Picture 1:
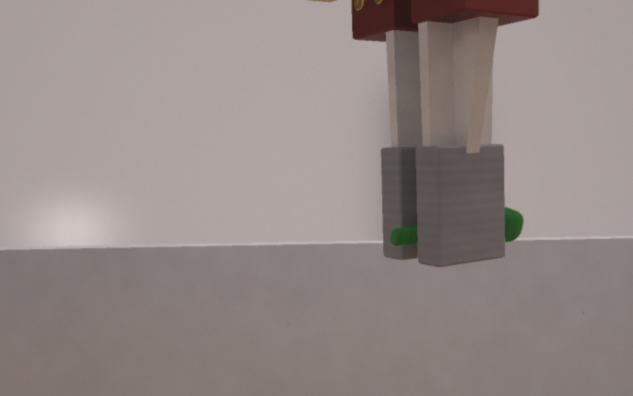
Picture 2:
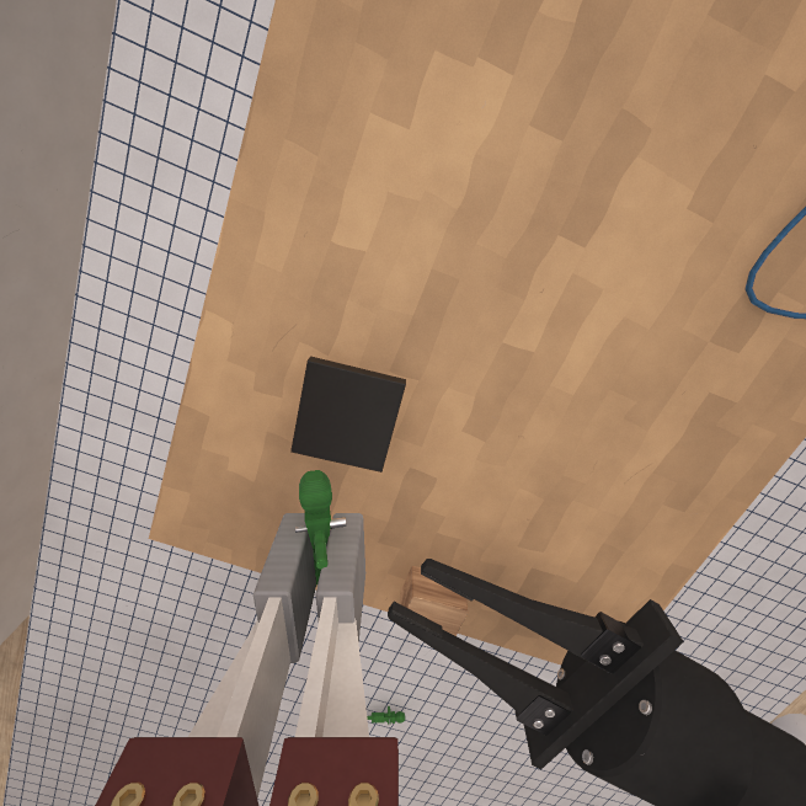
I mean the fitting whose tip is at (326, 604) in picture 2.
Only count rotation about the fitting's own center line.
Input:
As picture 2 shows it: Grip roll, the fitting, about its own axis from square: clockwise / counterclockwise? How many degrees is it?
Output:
13° counterclockwise
